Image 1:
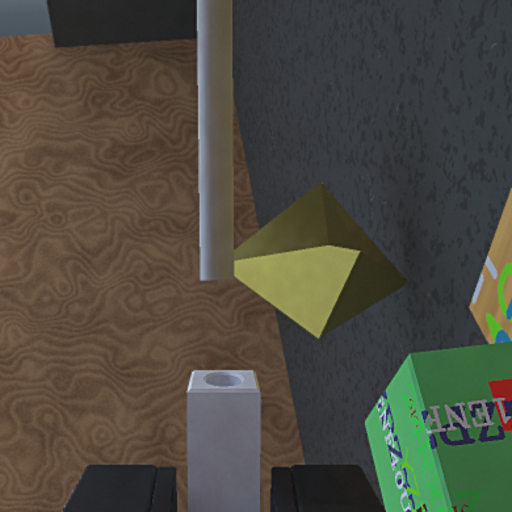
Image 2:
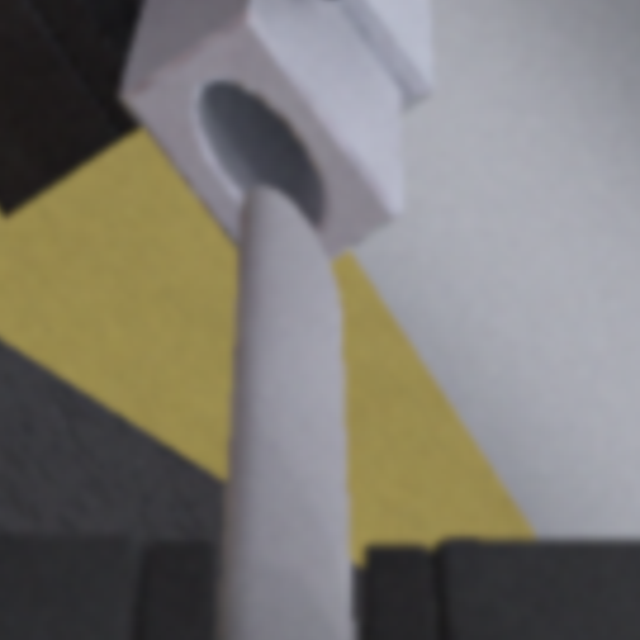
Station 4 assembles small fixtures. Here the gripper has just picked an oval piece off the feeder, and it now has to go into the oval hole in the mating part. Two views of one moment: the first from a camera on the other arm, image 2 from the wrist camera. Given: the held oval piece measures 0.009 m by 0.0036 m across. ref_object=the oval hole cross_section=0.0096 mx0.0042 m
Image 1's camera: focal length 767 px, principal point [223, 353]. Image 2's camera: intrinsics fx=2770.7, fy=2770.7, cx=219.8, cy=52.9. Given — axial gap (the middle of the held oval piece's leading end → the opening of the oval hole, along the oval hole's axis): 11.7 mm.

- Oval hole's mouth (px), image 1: [223, 378]
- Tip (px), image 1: [217, 279]
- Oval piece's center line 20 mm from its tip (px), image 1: [215, 109]
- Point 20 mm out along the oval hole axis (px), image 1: [223, 209]
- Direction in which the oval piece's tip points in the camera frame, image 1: [0.01, 0.99, 0.11]
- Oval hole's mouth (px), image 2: [261, 158]
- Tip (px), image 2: [290, 268]
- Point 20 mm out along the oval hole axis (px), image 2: [244, 311]
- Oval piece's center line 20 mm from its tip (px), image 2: [289, 463]
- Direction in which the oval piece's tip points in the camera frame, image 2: [0.03, -0.32, 0.95]
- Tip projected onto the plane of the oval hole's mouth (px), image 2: [297, 182]
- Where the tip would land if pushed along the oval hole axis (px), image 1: [217, 375]

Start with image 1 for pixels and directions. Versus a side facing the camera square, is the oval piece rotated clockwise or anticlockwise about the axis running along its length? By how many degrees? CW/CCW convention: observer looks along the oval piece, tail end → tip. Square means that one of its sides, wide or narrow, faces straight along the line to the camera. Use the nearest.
14° clockwise

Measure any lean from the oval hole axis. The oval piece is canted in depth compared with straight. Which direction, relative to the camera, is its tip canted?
Toward the camera

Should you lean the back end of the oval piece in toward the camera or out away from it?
toward

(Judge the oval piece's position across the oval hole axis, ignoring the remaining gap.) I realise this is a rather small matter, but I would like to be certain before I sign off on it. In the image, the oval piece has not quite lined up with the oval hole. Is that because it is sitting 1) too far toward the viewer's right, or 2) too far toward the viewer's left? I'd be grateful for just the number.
2

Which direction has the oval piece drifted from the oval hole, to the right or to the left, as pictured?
It has drifted to the left.

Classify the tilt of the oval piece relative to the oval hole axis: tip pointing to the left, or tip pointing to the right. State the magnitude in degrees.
1° right

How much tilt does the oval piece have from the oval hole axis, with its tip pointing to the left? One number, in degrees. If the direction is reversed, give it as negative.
-1

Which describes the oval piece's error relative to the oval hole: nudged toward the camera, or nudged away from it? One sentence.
It's nudged away from the camera.

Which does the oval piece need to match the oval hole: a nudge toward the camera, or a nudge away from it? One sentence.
It needs a nudge toward the camera.

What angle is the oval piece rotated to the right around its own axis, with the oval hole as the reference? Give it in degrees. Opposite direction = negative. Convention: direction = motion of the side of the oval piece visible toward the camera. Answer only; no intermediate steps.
-13
